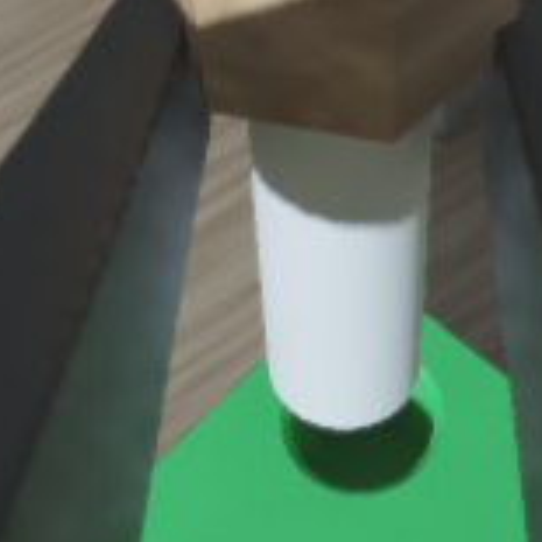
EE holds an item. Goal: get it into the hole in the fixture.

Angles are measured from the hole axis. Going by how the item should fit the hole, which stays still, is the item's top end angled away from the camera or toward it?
The top end is angled 6 degrees away from the camera.
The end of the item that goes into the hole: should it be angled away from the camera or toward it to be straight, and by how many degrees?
Away from the camera, 6°
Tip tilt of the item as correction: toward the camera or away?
As correction, the tip should be tilted 6° away from the camera.
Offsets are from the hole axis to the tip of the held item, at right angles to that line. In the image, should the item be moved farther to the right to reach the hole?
Yes
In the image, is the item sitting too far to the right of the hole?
No
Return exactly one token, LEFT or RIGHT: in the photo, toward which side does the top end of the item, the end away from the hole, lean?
RIGHT
